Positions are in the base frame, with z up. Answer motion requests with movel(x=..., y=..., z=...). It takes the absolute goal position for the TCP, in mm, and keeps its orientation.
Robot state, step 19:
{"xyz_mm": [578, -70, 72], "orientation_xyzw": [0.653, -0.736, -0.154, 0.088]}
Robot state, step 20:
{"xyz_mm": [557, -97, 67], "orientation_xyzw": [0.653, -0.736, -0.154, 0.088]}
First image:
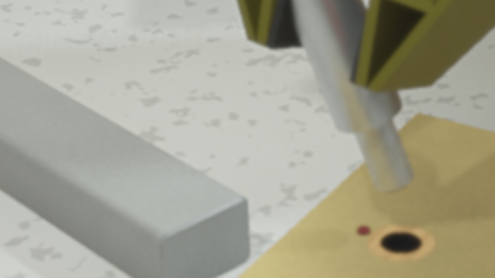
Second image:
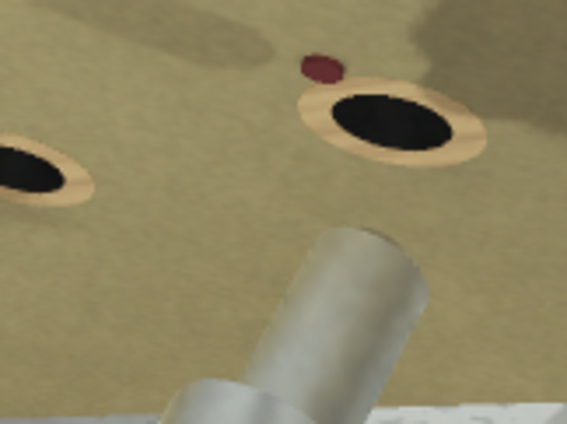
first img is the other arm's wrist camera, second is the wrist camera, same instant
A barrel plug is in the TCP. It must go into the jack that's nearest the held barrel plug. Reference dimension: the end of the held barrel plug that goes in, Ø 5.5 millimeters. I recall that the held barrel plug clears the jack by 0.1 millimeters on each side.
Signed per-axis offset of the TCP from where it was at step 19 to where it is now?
[-21, -27, -5]

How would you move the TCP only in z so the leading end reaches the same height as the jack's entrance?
movel(x=557, y=-97, z=59)

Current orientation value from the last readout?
[0.653, -0.736, -0.154, 0.088]
